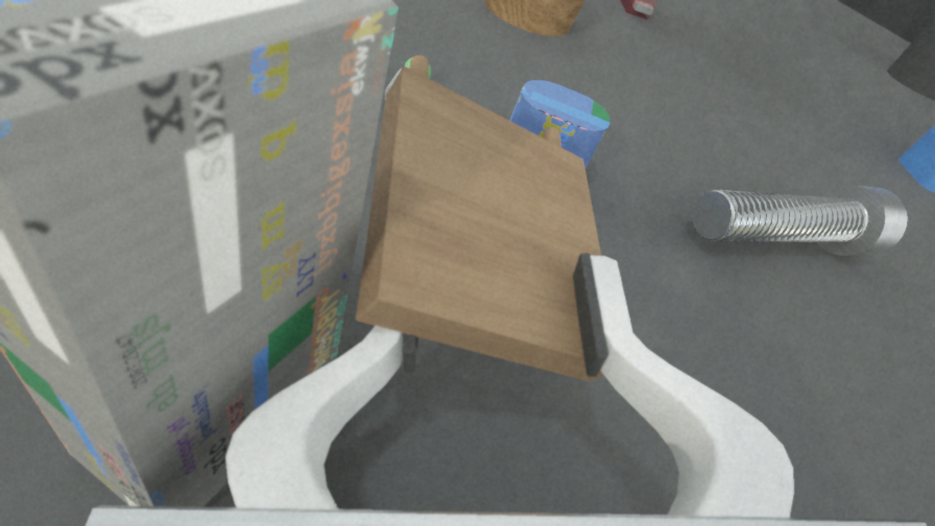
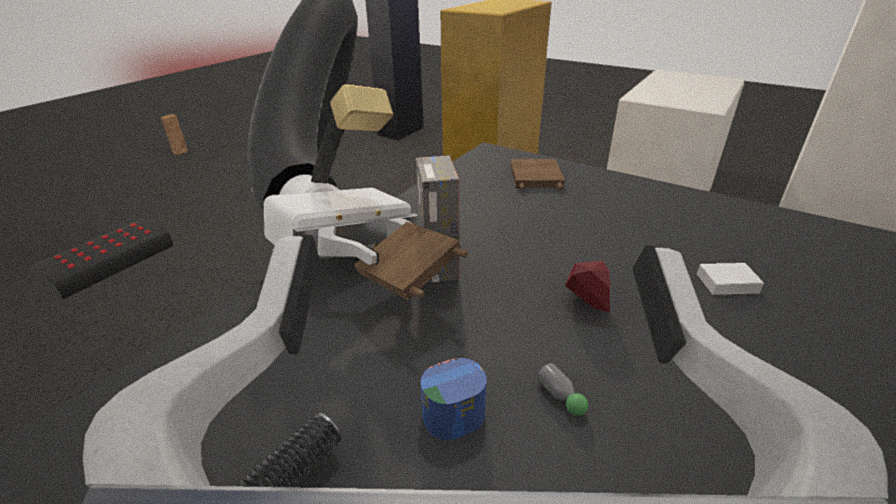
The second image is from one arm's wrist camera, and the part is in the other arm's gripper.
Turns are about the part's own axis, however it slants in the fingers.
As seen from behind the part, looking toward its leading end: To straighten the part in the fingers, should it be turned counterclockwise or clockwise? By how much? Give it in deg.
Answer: 30° counterclockwise
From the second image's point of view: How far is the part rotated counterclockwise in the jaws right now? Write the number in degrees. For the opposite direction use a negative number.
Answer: 30
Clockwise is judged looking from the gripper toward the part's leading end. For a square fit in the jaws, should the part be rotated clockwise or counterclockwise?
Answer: counterclockwise
